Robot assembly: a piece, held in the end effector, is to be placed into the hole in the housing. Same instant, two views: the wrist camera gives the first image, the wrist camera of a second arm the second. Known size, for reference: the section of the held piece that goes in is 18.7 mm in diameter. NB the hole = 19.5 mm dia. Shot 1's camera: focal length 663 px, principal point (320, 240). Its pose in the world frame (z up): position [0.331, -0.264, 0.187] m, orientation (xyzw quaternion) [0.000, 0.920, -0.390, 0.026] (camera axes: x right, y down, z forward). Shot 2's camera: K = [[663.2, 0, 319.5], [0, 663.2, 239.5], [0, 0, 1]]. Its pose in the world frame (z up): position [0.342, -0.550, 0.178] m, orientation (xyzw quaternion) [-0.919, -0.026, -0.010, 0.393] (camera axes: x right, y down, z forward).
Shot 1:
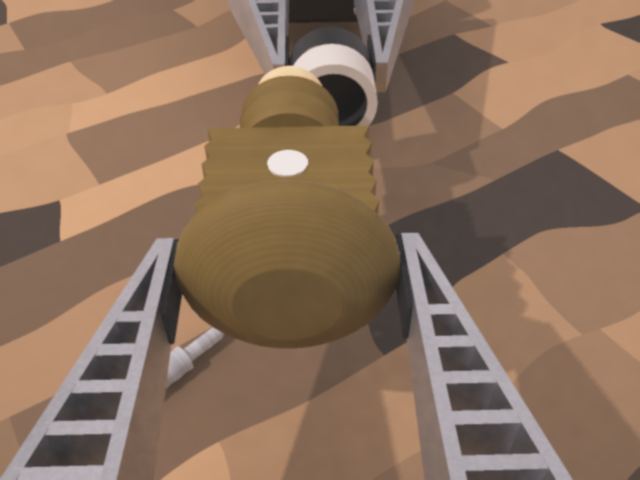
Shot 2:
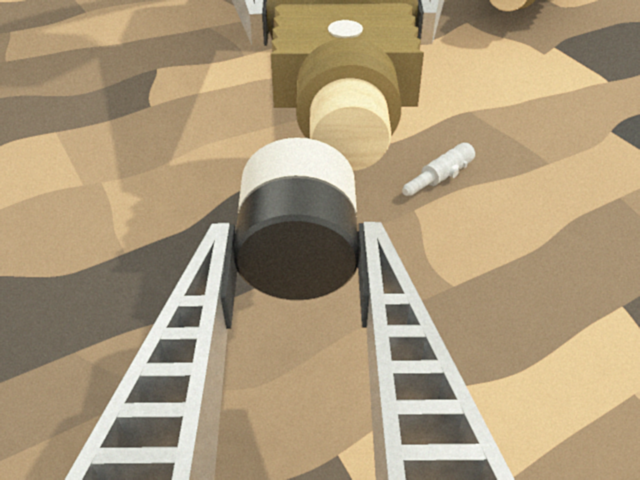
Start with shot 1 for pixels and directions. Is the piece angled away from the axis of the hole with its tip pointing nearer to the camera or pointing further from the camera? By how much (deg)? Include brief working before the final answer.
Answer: Tip at (290, 94)
50 mm back along its center line: (288, 217)
If it were straight, that would be at (288, 209)
The difference has a component of 7.7 px further from the camera
At about 3.48 px/mm, that's 7.7 / 3.48 = 2.2 mm
Its tail end leans asin(2.2 / 50) = 3° that way, so its tip points nearer to the camera
Final answer: 3 degrees nearer

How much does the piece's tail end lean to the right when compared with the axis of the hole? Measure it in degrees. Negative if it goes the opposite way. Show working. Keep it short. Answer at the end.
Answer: Tip at (290, 94)
50 mm back along its center line: (288, 217)
If it were straight, that would be at (288, 209)
The difference has a component of 0.7 px to the left
At about 4.52 px/mm, that's 0.7 / 4.52 = 0.2 mm
Its tail end leans asin(0.2 / 50) = 0° that way
Final answer: 0

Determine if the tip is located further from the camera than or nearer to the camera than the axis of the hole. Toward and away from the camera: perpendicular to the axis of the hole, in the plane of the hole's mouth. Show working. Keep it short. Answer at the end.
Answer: Shot 1: tip at (290, 94), hole at (332, 105)
Shot 2: tip at (350, 139), hole at (298, 183)
Let g be the gap along the axis, d the offset away from shot 1's camera, and s the offset to the right in shot 1
s ≈ -12.0 mm
In shot 1 it looks -3.8 mm out along the axis: 0.51 g + 0.86 d + 0.05 s = -3.8
In shot 2 it looks 10.3 mm out along the axis: 0.65 g - 0.76 d - 0.02 s = 10.3
Solving: g = 6.6 mm, d = -7.6 mm
Final answer: Nearer
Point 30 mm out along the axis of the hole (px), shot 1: (337, 165)
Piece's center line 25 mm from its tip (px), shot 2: (346, 84)
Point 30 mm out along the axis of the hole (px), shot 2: (299, 108)
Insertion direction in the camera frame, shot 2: [0.01, 0.71, -0.70]
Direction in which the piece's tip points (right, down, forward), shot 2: [0.01, 0.68, -0.73]
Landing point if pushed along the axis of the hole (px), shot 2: (351, 157)
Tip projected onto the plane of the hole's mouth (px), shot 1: (290, 83)
